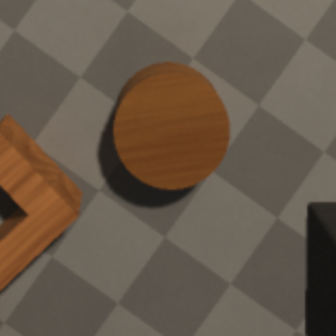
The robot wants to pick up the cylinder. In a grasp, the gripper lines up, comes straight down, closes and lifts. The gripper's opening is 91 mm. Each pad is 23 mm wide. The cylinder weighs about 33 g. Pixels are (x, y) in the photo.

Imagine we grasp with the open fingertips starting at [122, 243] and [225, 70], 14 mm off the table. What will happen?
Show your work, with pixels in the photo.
Way in: clear.
The fingers overlap it by 13 mm from their tips.
Width at the pads: 50 mm
Once gripped, the pads press on it head-on.
Weight: about 33 g
Center of mass: [170, 123], 10 mm horizontally from the middle of where it's gripped
The pads can hold that.
Answer: It's held firmly, and lifts cleanly.
